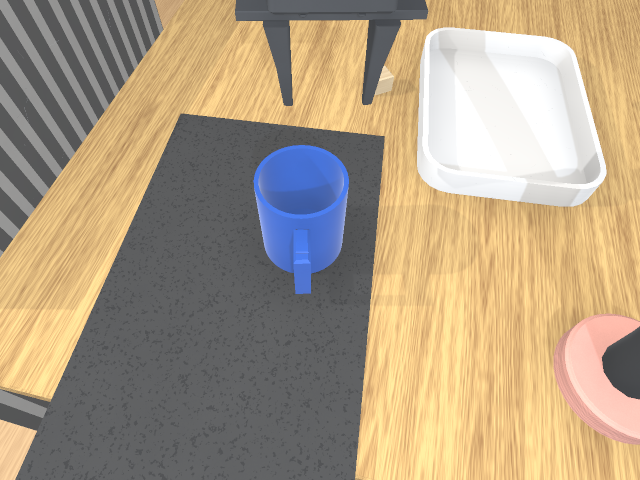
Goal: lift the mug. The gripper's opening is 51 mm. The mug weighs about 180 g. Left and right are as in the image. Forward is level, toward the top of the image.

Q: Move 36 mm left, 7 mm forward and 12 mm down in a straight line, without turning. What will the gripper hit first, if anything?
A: Nothing
